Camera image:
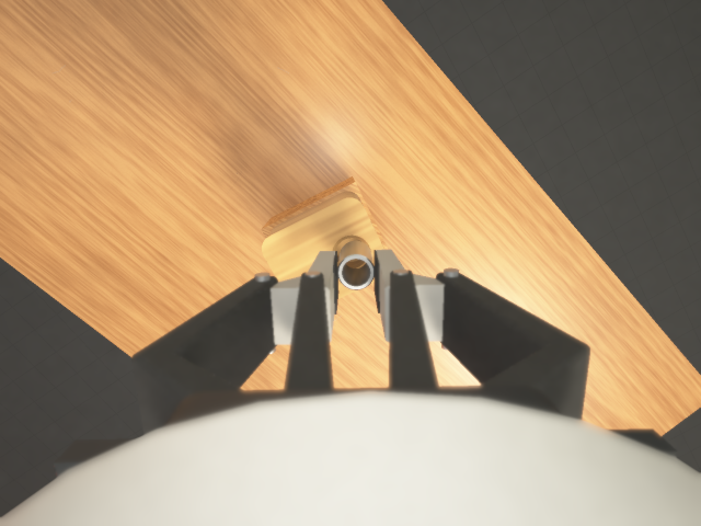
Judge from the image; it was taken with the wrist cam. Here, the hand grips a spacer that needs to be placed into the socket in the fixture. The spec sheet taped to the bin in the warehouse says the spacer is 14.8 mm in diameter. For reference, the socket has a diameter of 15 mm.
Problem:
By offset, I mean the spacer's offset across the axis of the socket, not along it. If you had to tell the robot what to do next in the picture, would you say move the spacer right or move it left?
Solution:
I'd say move it left.
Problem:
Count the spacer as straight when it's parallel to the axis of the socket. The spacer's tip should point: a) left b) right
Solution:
a
